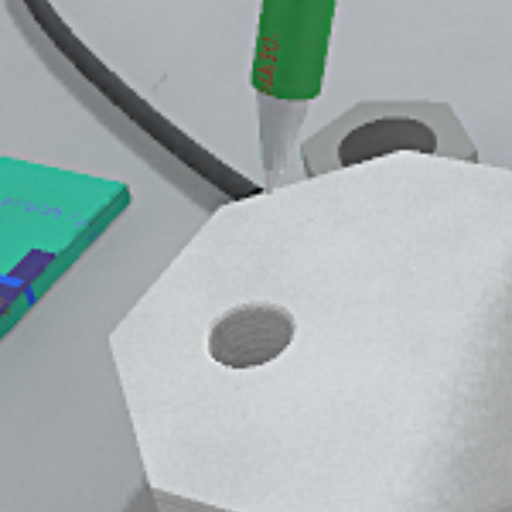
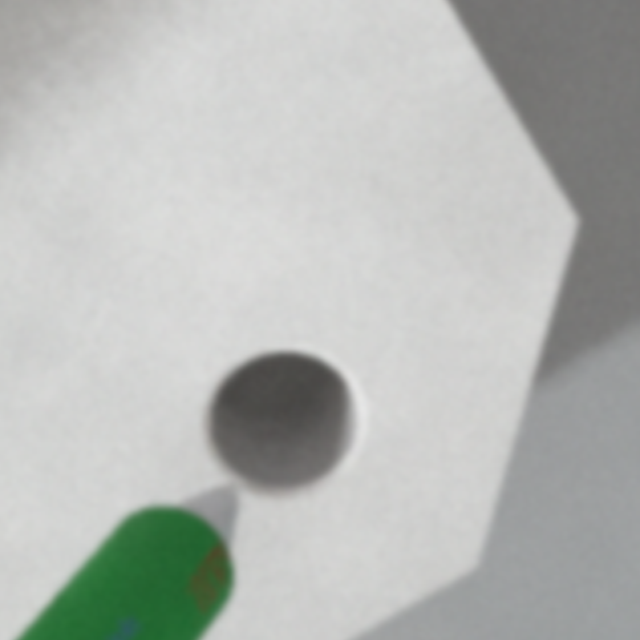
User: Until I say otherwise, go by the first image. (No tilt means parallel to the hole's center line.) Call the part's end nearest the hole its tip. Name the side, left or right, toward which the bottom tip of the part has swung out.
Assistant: left

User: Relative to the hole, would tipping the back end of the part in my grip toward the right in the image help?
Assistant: No

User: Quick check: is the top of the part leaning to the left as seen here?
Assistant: No.

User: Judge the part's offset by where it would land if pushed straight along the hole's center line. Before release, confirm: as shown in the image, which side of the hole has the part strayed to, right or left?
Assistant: Right

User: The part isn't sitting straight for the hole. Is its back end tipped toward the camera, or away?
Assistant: Away

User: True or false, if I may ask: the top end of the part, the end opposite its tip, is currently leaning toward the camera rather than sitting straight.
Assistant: False
